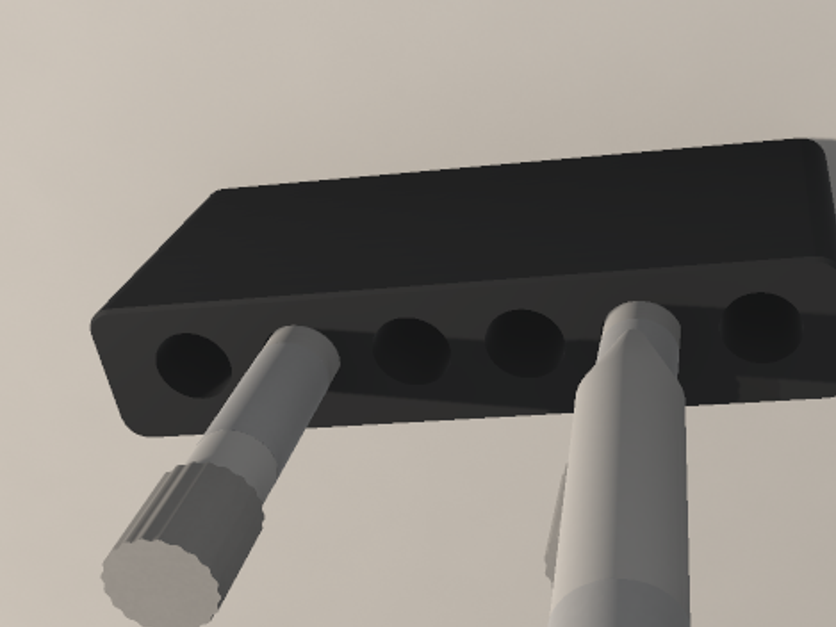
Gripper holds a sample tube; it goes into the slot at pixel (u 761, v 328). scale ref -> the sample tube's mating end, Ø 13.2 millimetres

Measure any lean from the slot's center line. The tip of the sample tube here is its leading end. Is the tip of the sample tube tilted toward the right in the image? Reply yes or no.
no

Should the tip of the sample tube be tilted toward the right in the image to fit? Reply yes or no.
yes

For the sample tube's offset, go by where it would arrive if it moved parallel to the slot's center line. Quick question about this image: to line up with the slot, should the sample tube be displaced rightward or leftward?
It should be displaced rightward.

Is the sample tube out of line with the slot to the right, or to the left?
left

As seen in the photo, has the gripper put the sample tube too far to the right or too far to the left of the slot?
It has put it too far to the left.

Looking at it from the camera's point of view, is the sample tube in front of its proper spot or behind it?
front
